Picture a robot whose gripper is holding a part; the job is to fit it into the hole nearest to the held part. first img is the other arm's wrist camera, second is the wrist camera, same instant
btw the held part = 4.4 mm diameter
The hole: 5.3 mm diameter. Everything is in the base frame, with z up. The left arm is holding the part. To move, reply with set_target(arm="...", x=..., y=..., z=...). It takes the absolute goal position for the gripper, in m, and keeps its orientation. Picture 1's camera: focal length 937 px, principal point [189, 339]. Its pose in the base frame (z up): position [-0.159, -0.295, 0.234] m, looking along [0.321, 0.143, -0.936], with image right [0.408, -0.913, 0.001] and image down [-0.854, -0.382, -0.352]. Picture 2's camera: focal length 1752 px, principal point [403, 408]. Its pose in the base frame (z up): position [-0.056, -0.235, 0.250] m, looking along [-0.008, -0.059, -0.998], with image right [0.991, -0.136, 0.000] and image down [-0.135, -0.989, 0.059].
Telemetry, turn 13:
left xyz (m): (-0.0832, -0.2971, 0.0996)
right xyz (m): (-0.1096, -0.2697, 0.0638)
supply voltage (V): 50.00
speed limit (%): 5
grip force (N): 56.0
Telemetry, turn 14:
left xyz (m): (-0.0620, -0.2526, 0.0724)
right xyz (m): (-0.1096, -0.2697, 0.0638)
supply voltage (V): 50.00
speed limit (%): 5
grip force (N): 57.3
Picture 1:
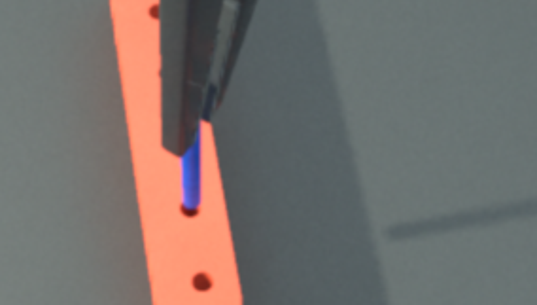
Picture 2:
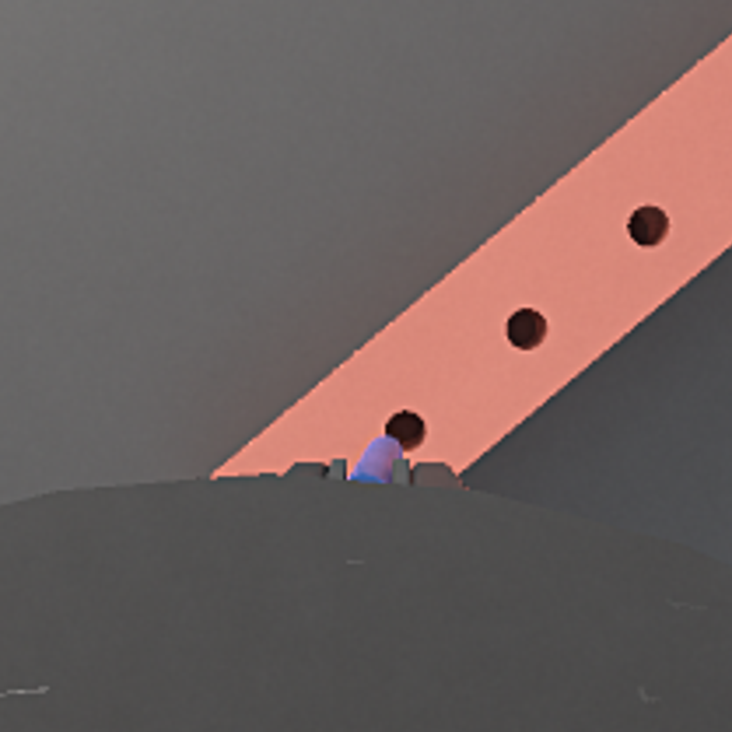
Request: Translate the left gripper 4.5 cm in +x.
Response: set_target(arm="left", x=-0.0170, y=-0.2526, z=0.0724)

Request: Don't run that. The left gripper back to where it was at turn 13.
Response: set_target(arm="left", x=-0.0832, y=-0.2971, z=0.0996)
